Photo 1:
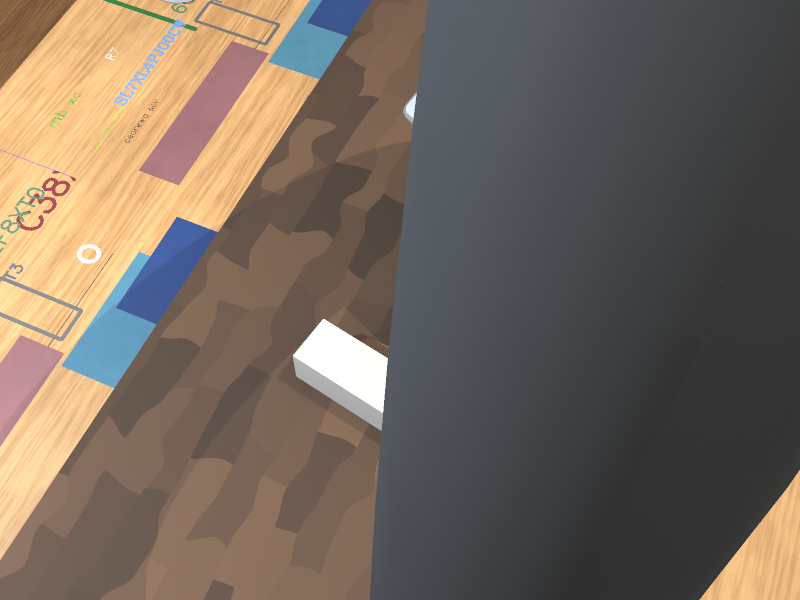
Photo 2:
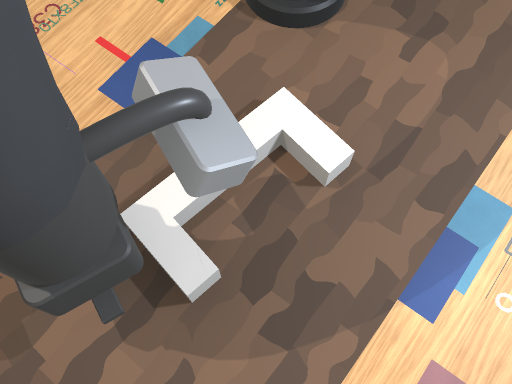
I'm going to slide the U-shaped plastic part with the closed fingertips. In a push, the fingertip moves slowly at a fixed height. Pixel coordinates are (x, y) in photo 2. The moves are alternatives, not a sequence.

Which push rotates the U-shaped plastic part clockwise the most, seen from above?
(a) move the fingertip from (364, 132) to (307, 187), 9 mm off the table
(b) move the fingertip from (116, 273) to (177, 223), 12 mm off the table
(a)

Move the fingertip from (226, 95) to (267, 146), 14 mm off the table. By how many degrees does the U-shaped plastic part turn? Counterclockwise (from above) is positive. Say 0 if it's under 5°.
-21

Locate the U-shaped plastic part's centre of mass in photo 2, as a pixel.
(231, 179)

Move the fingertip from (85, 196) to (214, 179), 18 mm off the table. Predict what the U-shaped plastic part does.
It slides, and turns counterclockwise by about 15° (seen from above).

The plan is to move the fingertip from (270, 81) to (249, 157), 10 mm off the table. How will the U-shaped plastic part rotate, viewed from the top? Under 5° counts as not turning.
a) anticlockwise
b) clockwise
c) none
b

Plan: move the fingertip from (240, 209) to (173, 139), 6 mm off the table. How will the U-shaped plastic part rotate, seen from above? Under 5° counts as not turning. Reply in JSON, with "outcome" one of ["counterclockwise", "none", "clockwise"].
{"outcome": "clockwise"}

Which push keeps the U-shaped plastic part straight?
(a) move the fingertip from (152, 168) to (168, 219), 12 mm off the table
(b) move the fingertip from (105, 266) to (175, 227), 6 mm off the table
(b)
